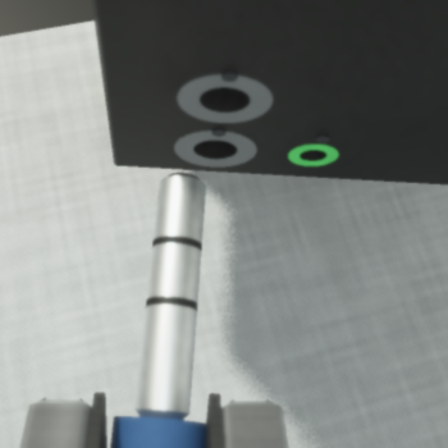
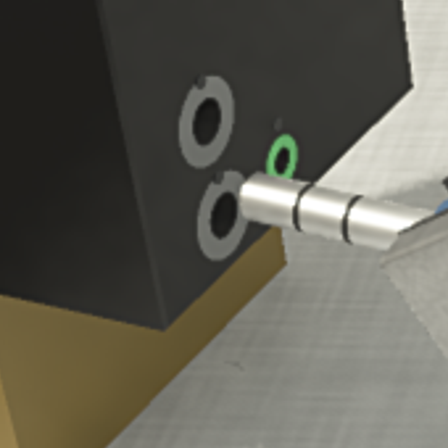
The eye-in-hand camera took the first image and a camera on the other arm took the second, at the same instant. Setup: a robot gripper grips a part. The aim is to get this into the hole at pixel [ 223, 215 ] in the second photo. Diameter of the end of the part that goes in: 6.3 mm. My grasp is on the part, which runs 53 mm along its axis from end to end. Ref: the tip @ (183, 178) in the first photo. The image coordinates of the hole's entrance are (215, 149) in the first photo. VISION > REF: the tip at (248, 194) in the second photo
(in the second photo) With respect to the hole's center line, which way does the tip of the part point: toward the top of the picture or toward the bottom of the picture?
Up
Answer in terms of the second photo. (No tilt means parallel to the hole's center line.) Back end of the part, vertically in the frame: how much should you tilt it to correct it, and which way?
2°, up
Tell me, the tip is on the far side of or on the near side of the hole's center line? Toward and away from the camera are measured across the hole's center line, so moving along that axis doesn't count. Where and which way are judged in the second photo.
Near side
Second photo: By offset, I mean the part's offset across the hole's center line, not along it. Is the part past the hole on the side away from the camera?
No
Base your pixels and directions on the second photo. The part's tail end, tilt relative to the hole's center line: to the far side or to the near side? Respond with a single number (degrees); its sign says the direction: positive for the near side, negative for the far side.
1
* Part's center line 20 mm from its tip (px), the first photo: (169, 331)
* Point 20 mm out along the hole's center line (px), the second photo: (349, 240)
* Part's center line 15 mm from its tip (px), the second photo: (344, 216)
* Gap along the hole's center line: 8.5 mm
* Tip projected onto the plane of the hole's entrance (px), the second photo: (194, 184)
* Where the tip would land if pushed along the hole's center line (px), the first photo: (186, 123)
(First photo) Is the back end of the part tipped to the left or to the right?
left
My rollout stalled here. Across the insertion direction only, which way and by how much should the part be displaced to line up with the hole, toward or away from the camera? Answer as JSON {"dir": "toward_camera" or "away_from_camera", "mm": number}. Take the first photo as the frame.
{"dir": "away_from_camera", "mm": 8.1}
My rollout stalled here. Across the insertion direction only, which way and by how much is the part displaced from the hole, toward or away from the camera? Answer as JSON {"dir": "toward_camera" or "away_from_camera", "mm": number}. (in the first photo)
{"dir": "toward_camera", "mm": 8.1}
